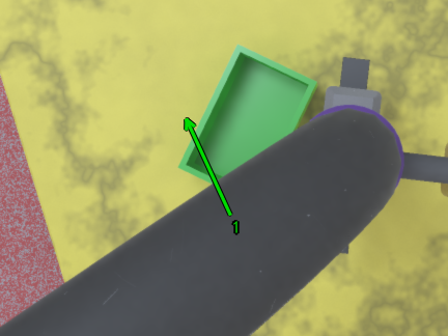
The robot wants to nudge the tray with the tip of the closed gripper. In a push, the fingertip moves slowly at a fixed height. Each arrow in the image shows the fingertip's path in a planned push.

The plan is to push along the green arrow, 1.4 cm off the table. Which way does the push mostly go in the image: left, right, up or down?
up

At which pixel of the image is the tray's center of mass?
(250, 125)

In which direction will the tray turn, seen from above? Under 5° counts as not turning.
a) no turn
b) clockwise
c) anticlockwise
b
